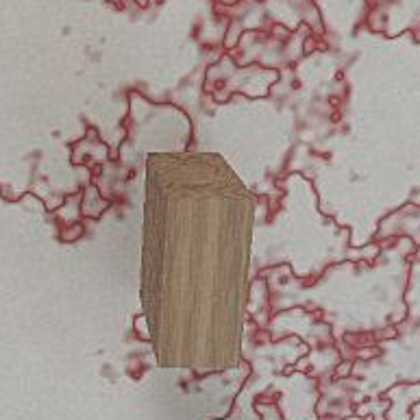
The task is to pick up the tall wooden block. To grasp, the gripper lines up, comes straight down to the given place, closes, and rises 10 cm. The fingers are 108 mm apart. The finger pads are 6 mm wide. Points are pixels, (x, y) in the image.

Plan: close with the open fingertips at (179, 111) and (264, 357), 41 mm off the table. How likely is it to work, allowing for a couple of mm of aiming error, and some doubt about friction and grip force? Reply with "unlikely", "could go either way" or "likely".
could go either way
